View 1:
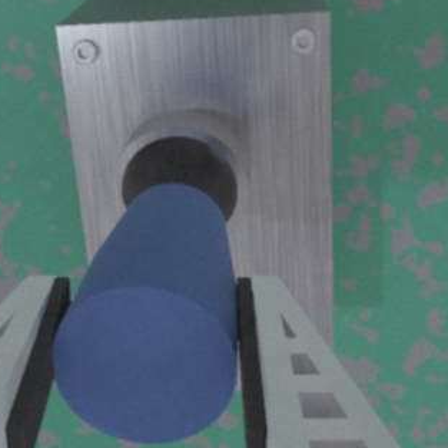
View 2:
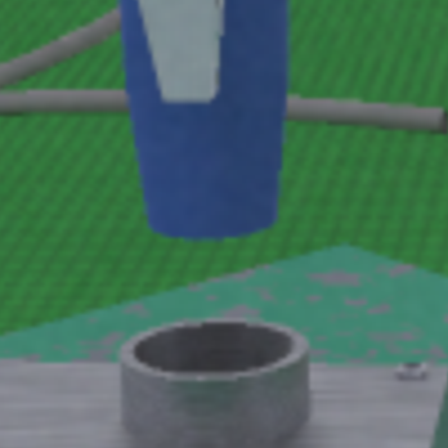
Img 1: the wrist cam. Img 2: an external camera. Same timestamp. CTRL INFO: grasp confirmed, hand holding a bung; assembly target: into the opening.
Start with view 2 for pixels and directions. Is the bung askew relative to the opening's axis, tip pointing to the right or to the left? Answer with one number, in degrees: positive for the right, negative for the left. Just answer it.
0
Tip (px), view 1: [174, 231]
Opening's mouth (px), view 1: [179, 191]
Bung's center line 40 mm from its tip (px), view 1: [144, 363]
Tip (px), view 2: [212, 220]
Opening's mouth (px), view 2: [213, 348]
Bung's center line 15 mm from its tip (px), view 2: [208, 122]
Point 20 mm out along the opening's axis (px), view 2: [208, 219]
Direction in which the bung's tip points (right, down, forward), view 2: [0.03, 0.99, 0.16]
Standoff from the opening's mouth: 20 mm
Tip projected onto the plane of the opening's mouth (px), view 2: [217, 350]
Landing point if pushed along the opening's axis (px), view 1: [184, 187]
